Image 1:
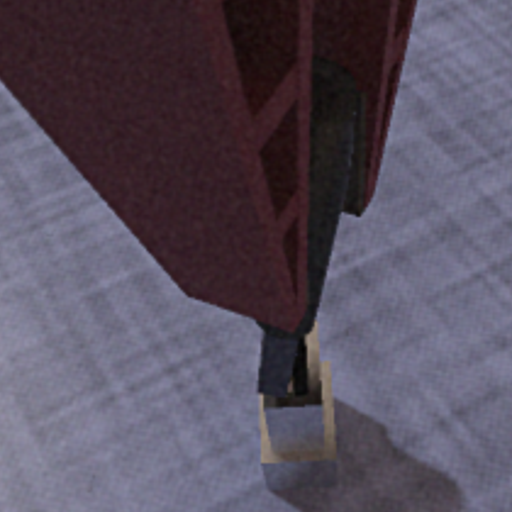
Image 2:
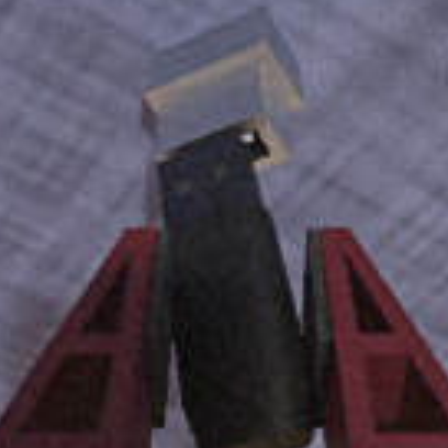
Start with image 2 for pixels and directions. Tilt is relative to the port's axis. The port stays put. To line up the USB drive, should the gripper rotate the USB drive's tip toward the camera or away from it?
Rotate the tip 9° away from the camera.
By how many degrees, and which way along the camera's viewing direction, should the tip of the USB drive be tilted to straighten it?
9° away from the camera
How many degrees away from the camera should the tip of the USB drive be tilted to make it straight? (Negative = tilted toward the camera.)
9°
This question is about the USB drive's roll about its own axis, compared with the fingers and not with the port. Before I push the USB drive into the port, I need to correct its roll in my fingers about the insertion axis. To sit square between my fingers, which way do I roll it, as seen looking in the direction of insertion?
Clockwise
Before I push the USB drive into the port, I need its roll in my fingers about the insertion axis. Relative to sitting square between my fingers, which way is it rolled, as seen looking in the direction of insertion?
Counterclockwise
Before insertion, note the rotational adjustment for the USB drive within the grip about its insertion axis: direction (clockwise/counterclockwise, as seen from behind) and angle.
Clockwise, 22°
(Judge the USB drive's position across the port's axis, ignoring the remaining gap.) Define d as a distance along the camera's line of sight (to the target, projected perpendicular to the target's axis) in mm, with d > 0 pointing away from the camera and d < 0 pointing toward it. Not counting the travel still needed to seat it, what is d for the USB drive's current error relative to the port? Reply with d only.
-1.5
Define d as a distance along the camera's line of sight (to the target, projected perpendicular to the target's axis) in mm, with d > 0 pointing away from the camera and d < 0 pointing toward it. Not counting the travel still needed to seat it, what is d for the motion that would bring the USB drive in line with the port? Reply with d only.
1.5
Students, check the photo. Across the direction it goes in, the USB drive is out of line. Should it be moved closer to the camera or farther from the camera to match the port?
Farther
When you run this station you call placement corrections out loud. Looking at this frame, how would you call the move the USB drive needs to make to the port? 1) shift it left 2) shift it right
2
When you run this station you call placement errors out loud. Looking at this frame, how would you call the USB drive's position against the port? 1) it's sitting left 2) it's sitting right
1
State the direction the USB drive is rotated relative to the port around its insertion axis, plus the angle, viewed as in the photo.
clockwise, 5°
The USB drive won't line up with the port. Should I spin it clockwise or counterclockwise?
Spin it 5° counterclockwise.
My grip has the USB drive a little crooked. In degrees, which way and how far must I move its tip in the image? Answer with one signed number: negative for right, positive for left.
-11°
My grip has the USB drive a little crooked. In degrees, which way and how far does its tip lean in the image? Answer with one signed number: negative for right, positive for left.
11°
